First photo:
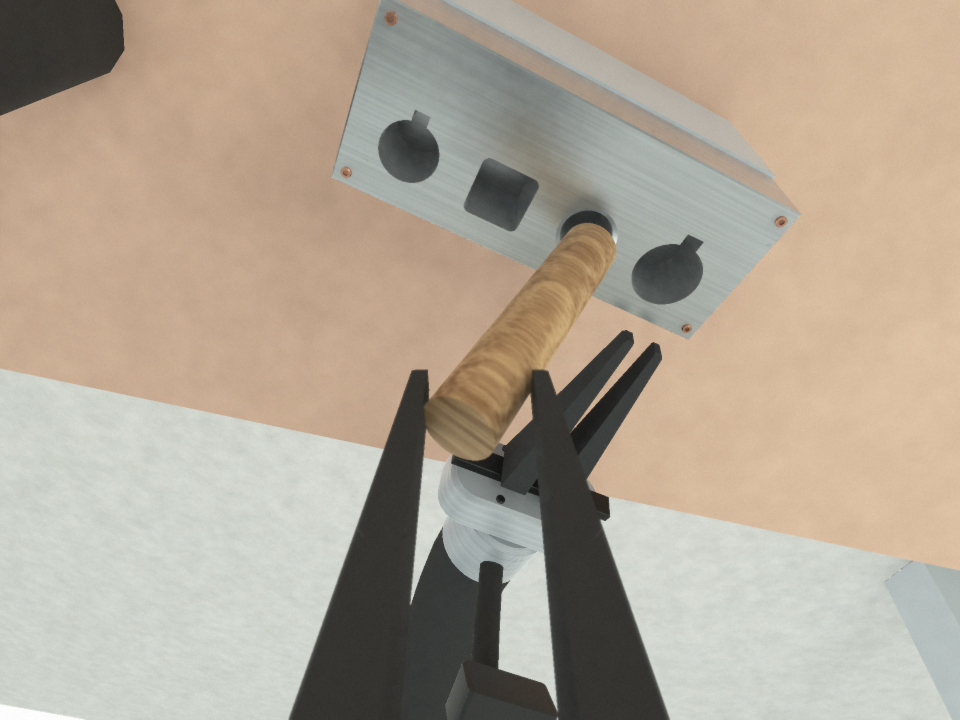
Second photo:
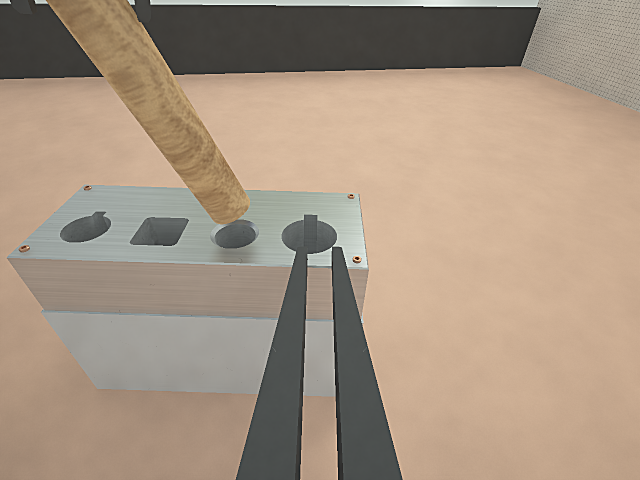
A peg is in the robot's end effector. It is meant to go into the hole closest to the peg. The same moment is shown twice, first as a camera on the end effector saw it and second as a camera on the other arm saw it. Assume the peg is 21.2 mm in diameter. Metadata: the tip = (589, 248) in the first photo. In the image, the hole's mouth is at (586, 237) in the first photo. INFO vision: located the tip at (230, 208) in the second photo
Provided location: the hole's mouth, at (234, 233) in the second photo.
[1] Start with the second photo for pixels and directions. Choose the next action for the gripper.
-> Swing the peg's tail end 20.8 deg to the right and 2.9 deg away from the viewer, pivoting on its tip. Move the peg 2.0 mm toward the viewer. Then push it straight in.
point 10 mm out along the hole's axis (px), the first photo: (587, 248)
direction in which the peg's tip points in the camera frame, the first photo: [0.45, -0.57, 0.69]
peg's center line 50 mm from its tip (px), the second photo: (171, 121)
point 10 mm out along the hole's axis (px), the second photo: (232, 217)
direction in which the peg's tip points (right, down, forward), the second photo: [0.31, 0.64, 0.71]
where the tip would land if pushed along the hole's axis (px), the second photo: (234, 231)
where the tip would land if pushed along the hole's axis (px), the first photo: (587, 232)
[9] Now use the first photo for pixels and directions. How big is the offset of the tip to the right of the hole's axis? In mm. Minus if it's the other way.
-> 0.7
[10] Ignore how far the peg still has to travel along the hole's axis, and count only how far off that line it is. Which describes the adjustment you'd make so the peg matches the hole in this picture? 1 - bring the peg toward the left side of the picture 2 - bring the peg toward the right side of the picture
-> 1
